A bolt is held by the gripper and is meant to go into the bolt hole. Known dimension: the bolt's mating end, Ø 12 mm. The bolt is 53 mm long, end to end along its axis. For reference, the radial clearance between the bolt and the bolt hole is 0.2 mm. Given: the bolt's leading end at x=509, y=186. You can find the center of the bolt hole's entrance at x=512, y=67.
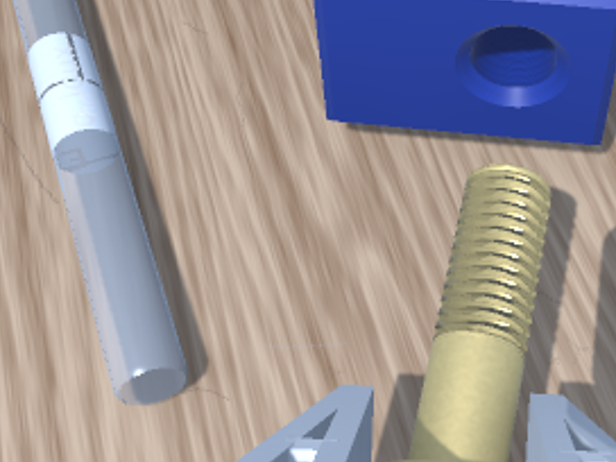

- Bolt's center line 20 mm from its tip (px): x=484, y=319
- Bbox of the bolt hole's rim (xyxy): [469, 36, 556, 97]
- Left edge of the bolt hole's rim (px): x=469, y=63
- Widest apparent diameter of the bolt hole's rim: 88 px
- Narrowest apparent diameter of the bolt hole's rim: 61 px
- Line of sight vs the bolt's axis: 57°
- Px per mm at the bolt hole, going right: 7.1

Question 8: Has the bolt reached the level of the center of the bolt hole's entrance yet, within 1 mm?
No
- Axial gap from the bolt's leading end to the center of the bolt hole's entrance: 17.5 mm
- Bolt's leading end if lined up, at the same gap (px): x=503, y=165
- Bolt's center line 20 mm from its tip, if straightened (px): x=497, y=314
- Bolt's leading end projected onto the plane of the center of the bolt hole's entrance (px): x=517, y=90

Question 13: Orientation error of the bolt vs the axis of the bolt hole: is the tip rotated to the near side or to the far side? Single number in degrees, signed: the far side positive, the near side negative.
-5

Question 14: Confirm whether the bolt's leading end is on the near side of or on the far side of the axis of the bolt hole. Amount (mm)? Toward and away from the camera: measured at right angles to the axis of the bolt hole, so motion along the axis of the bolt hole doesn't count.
4.5 mm to the far side

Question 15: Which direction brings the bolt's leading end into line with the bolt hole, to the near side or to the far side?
Near side

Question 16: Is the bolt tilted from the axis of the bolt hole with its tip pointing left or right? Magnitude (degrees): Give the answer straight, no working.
4° right
